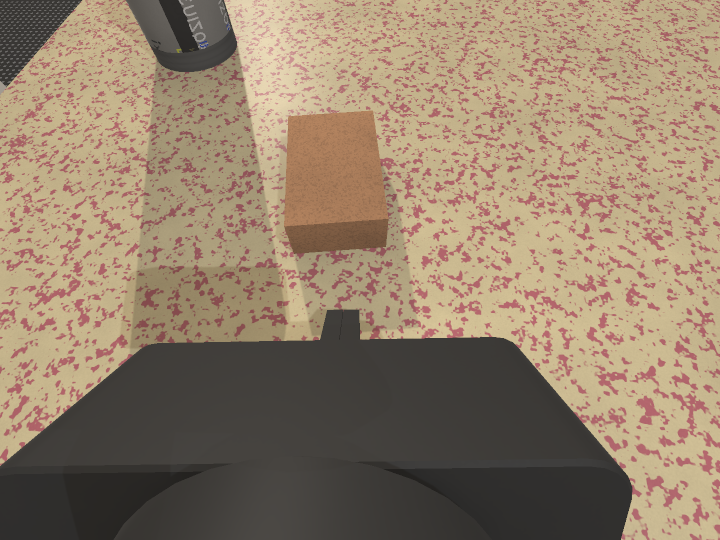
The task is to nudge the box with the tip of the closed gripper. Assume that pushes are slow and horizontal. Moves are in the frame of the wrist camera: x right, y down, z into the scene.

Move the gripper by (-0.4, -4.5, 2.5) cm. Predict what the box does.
It slides along with almost no turn.

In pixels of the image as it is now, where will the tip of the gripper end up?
(337, 227)

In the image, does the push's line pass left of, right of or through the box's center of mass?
Through it

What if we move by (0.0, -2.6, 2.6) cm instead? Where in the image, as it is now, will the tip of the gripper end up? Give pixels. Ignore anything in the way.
(345, 264)
